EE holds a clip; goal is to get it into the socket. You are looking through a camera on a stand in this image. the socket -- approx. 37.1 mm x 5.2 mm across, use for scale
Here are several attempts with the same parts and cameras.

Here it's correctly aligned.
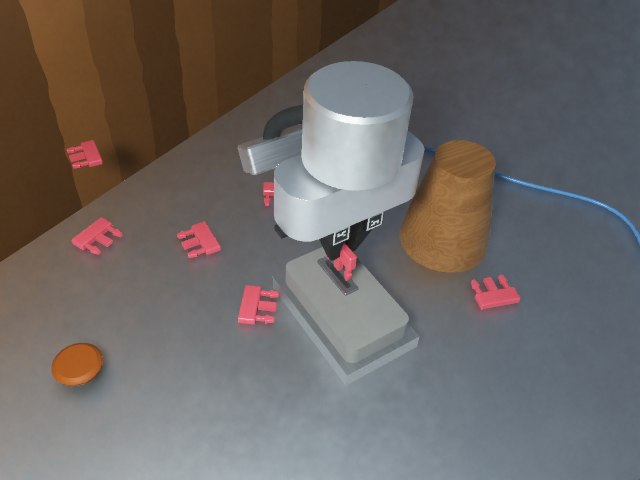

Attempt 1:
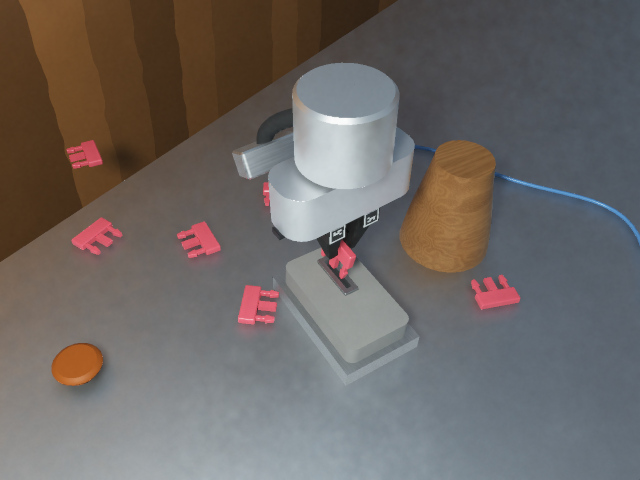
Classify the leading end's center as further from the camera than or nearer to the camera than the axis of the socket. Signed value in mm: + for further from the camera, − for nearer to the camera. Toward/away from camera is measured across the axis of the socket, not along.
7
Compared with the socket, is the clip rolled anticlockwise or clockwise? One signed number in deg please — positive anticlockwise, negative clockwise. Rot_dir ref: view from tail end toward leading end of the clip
2
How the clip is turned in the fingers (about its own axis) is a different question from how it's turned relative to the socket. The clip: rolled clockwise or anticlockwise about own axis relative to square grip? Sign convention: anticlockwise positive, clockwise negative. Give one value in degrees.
0
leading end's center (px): x=332, y=265
